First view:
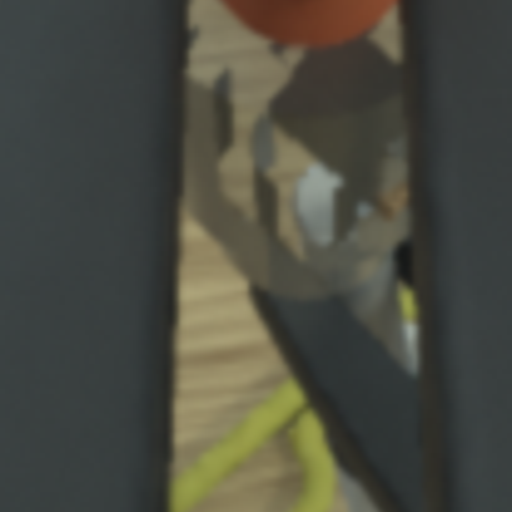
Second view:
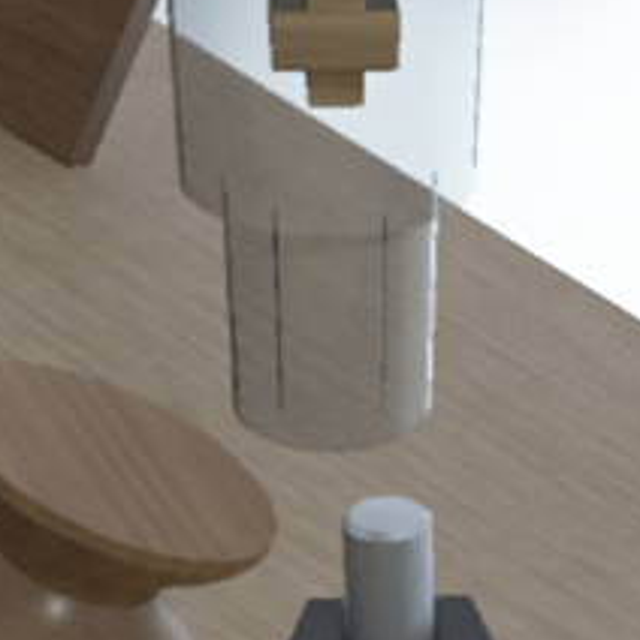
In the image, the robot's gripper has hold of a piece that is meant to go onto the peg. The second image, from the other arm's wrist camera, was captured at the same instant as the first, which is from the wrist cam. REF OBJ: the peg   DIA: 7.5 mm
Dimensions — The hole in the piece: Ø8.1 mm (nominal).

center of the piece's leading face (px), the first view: (306, 204)
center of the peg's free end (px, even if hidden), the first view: (335, 199)
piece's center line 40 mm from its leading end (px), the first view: (308, 20)
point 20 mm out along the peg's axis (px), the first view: (314, 108)
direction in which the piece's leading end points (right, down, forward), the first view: [0.01, 0.44, 0.90]
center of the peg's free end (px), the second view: (386, 513)
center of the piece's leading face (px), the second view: (331, 404)
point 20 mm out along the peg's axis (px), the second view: (380, 278)
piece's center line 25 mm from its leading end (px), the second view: (328, 80)
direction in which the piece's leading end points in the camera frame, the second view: [-0.02, 0.79, 0.62]
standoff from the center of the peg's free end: 11 mm
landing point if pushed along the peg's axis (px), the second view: (337, 527)
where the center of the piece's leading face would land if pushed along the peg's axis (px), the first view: (318, 249)

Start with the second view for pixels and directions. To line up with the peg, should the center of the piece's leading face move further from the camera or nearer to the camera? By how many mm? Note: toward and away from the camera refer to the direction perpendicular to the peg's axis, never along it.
further, 2 mm

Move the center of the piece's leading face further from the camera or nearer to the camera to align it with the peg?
further

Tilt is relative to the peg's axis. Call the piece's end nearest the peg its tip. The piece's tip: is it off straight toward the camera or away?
Away, by 6°.

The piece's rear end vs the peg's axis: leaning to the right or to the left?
right

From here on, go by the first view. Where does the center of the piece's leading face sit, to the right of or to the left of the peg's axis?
left

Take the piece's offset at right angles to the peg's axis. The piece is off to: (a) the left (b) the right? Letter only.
a
